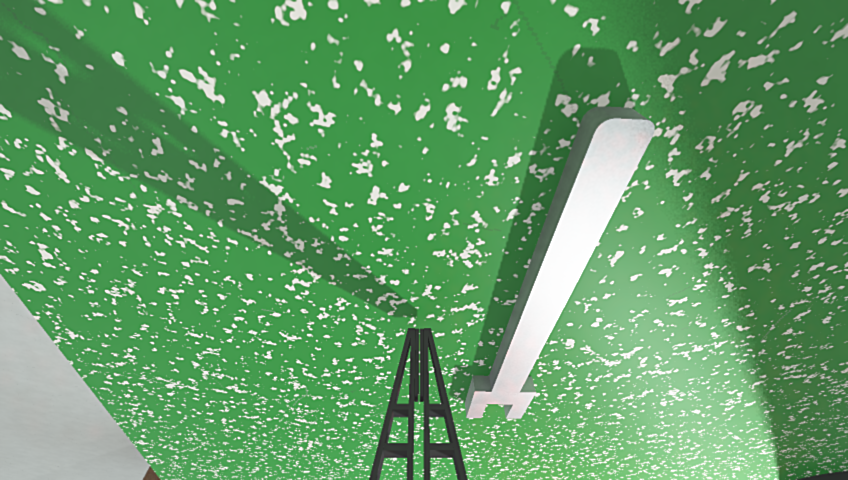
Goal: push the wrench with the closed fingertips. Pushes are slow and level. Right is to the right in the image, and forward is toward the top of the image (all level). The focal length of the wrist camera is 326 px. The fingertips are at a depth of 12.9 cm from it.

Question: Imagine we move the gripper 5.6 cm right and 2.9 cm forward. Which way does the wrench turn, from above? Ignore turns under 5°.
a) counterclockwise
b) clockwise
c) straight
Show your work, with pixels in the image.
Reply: The push goes from (419, 331) to (585, 280).
In the image, it goes mostly right.
The center of mass is at (525, 334).
The push's line passes above the center of mass.
Pushing right, above the center of mass, turns it clockwise.
Answer: b

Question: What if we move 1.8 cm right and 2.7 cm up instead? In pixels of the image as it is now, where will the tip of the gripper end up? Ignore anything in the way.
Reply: (473, 402)

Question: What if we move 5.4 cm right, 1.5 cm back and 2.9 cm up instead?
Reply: (569, 425)

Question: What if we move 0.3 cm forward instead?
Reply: (419, 327)

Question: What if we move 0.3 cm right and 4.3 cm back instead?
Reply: (426, 383)
